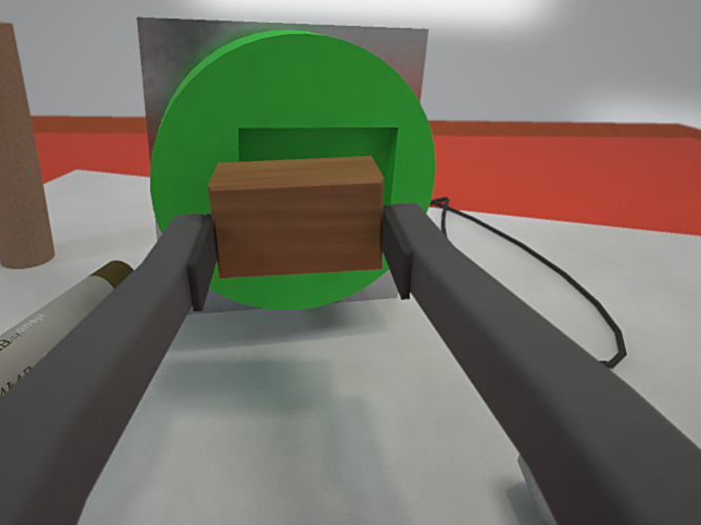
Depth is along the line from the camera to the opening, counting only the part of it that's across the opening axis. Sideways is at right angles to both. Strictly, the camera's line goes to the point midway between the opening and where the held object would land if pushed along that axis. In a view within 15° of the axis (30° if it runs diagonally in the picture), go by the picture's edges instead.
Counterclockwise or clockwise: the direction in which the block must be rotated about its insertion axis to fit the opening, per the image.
clockwise

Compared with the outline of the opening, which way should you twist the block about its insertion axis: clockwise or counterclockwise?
Twist it clockwise.

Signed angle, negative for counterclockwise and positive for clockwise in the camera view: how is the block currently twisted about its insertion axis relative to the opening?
-4°

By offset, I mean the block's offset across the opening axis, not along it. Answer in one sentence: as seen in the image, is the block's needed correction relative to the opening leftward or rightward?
Its needed correction is rightward.

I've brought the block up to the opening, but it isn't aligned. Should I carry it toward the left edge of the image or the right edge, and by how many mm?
The right edge, 9.2 mm

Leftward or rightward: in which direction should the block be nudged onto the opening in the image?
Rightward

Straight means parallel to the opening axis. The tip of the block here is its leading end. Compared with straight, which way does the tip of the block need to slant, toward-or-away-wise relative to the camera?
Toward the camera

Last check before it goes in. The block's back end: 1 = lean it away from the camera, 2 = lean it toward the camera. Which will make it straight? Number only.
1

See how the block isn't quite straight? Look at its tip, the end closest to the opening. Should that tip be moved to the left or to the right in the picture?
Left

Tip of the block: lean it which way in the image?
Left
